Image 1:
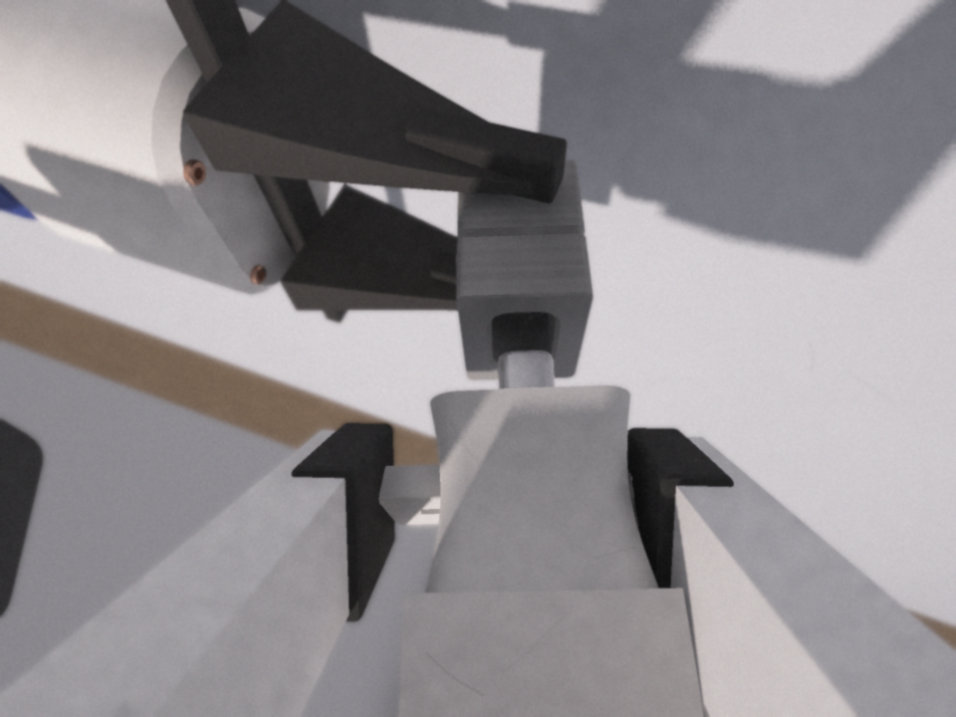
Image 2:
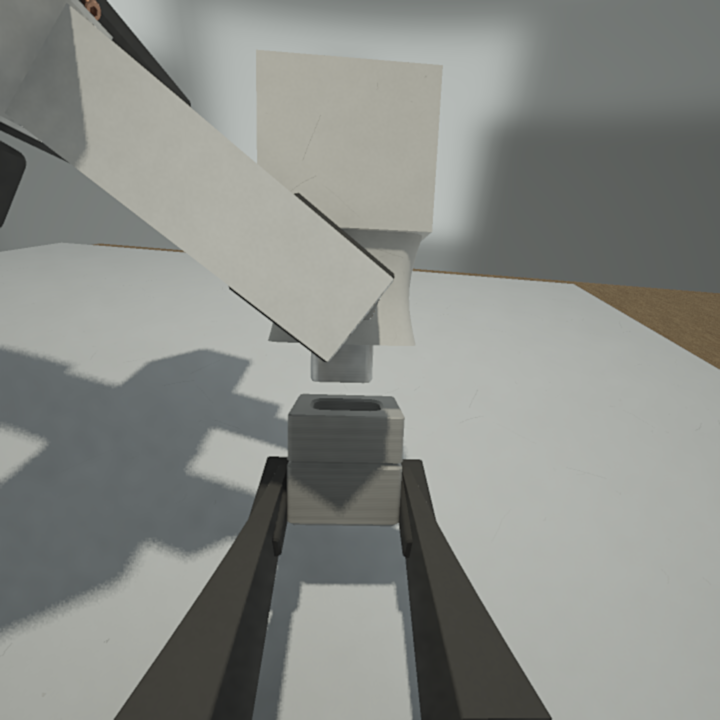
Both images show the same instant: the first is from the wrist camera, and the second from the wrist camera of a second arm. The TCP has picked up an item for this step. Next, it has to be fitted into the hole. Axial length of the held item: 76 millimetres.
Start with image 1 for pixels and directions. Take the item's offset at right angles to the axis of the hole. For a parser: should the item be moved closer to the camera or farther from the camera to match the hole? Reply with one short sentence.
It should be moved farther from the camera.
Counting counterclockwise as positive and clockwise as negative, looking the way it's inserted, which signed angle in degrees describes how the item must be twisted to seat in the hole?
-2°
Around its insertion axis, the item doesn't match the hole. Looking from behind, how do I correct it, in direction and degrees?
Clockwise by 2°
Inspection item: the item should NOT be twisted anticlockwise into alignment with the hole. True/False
True
